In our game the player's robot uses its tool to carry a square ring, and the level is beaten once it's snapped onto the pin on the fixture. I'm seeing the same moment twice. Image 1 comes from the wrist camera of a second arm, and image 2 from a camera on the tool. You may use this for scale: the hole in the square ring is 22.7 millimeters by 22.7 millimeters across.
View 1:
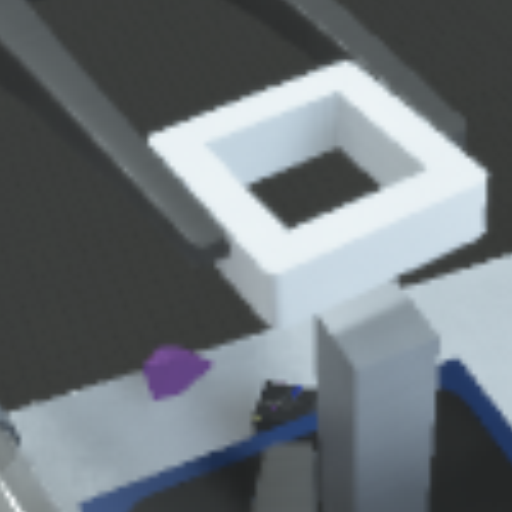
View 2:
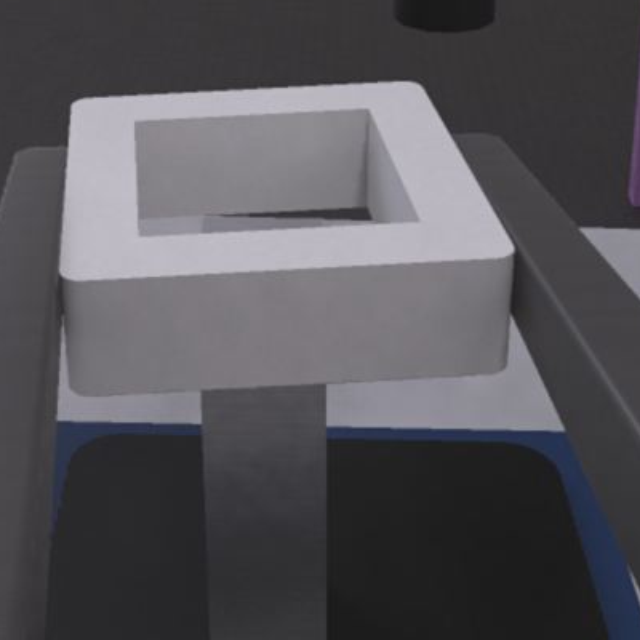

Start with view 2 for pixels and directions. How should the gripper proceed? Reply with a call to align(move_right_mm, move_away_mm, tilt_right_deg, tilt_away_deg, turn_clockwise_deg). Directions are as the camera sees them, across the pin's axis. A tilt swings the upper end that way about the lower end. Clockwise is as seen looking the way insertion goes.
align(-0.4, 17.2, 0, 0, 7)
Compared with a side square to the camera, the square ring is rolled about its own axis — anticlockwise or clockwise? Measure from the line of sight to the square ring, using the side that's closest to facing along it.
anticlockwise
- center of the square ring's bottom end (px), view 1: (316, 213)
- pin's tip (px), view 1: (376, 322)
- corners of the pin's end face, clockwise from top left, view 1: (313, 308), (395, 279), (440, 337), (355, 369)
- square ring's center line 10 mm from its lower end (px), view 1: (314, 159)
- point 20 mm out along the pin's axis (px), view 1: (377, 215)
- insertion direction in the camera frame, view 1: [0.02, 0.68, 0.73]
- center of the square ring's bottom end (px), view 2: (266, 272)
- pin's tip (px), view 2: (261, 248)
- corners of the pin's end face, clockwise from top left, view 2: (203, 217), (322, 218), (326, 281), (195, 280)
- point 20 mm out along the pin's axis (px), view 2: (258, 72)
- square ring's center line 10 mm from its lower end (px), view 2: (264, 173)
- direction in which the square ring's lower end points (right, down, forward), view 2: [0.05, 0.94, 0.34]
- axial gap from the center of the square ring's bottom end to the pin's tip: 7.4 mm
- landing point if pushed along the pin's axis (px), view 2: (267, 341)
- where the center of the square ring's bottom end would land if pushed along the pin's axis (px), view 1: (317, 250)
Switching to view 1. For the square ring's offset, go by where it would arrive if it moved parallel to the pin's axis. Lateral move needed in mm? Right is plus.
8.3 mm
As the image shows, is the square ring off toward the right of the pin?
No
